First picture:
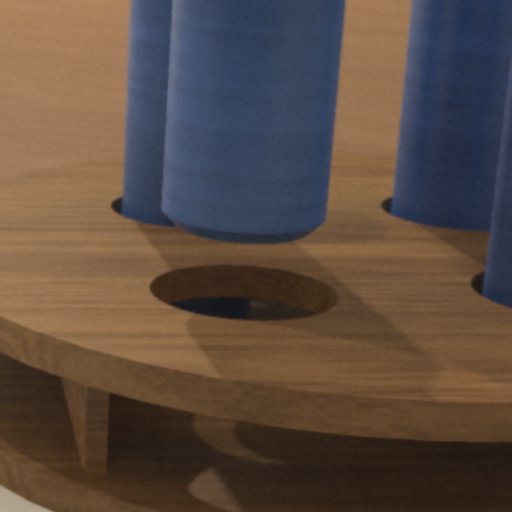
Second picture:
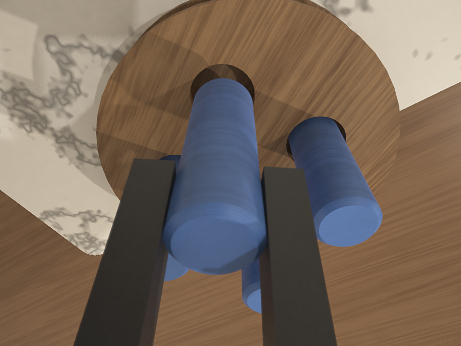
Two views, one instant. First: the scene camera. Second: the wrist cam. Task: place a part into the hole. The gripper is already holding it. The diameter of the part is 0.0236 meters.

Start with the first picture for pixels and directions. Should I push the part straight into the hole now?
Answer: Yes. It's lined up and straight, so guide it straight in.
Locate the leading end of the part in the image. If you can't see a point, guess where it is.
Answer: (242, 225)
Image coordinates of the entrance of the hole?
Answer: (243, 291)
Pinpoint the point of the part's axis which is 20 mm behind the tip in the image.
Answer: (252, 86)
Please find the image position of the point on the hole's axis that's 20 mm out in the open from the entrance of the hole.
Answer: (253, 156)
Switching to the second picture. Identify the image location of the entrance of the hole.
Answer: (222, 96)
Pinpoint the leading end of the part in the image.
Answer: (223, 105)
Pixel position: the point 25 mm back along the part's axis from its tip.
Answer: (221, 136)
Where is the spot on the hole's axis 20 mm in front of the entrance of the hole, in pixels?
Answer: (221, 118)
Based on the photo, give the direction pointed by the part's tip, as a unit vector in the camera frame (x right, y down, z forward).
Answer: [0.01, -0.60, 0.80]
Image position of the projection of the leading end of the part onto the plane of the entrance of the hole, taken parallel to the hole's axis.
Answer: (223, 95)
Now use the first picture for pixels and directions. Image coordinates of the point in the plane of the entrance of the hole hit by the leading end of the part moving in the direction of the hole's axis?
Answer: (238, 290)
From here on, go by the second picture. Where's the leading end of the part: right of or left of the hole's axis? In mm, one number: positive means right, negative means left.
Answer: +0.5
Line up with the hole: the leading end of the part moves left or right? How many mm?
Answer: 0.5 mm left
